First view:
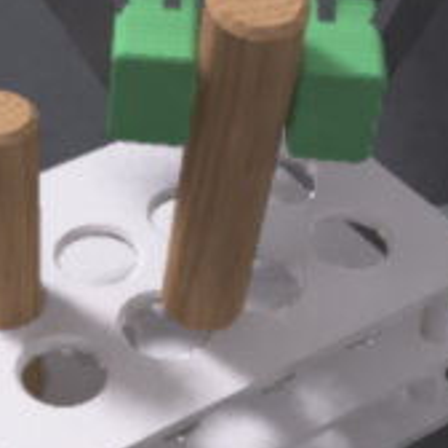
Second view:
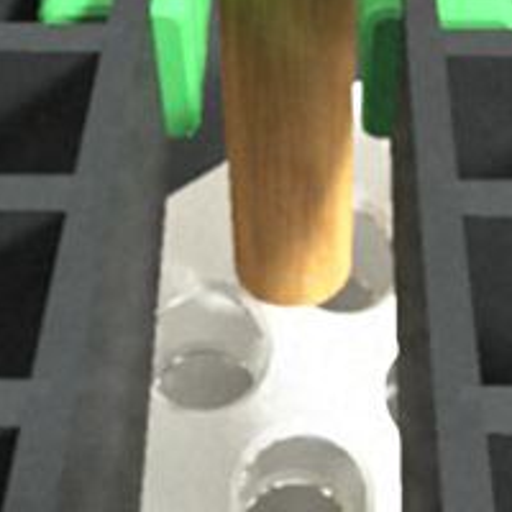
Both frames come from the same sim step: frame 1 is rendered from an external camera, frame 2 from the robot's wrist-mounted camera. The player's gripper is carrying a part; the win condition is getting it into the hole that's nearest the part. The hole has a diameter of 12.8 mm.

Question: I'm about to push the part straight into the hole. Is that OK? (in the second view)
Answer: Not yet. Swing the part's top 5.3° right and 13.3° toward the camera, pivoting on its leading end. Shift the part 5.1 mm right and 3.4 mm away from the camera. Then push it straight in.
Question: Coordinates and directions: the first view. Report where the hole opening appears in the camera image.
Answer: (164, 323)
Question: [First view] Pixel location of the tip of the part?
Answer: (202, 299)
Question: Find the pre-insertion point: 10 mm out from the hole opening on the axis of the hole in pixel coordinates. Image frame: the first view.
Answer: (166, 273)
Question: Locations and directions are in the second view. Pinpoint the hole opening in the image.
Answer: (341, 254)
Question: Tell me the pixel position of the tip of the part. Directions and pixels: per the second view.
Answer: (292, 266)
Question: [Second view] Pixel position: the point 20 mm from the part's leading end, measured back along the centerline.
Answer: (289, 138)
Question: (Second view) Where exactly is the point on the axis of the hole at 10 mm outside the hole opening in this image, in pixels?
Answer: (348, 214)
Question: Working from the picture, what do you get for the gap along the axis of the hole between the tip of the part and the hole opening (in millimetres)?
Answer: 2.6
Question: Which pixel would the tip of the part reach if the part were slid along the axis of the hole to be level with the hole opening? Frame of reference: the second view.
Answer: (291, 276)
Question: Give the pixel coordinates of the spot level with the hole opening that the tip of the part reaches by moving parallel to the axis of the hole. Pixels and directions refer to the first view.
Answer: (201, 312)
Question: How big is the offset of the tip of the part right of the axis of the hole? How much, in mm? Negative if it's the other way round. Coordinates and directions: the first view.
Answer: 5.4
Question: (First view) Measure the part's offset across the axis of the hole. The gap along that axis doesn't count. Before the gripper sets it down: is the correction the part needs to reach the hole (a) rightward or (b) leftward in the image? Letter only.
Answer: b
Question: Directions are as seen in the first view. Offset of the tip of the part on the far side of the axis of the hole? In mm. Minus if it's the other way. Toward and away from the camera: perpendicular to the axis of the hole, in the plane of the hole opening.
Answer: 2.8
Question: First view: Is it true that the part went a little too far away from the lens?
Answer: Yes
